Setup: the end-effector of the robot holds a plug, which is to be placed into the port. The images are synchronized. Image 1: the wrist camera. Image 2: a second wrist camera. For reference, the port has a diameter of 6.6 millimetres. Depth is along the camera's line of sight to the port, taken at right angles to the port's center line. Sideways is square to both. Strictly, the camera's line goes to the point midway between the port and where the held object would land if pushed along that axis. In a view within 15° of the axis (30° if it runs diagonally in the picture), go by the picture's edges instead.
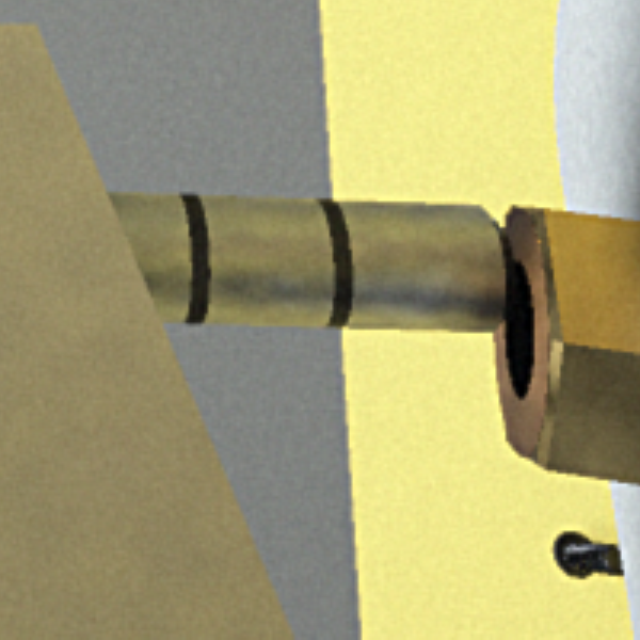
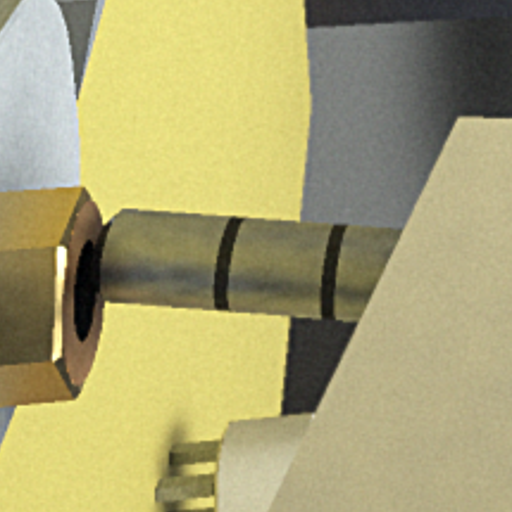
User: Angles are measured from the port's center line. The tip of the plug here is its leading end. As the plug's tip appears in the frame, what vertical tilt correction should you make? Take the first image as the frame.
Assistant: Tip tilted down

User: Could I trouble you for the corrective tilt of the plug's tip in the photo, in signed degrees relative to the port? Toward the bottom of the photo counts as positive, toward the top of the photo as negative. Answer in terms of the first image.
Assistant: +6°

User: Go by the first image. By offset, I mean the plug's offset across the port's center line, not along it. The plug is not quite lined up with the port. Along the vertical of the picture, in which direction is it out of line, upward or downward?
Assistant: Upward

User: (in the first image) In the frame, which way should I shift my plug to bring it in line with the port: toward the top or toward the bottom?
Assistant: bottom

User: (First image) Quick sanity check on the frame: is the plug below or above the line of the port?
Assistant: Above

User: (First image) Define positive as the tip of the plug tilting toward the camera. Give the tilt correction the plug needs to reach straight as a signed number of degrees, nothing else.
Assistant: 8

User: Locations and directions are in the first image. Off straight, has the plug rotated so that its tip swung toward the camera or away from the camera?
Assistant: Away from the camera

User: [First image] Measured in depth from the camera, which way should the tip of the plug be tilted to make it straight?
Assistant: Toward the camera

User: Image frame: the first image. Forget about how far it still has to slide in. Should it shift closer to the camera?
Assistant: Yes

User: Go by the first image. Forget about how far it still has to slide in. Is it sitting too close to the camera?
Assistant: No
